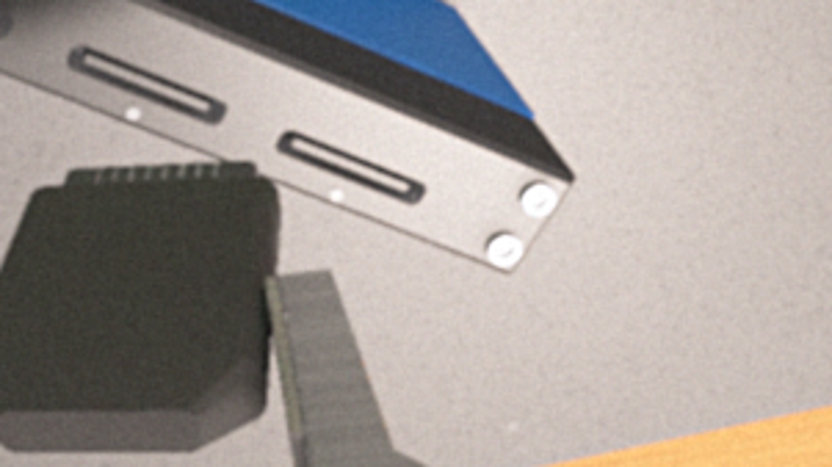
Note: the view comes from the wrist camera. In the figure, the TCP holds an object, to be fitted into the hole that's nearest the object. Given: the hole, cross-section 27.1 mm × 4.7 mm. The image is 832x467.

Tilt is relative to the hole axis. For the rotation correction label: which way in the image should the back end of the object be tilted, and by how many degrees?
Right, 12°

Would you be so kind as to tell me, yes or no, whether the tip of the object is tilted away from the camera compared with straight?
Yes

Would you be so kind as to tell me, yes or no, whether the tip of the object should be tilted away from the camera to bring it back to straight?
No

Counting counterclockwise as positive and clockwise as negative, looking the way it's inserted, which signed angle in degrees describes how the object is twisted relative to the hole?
34°
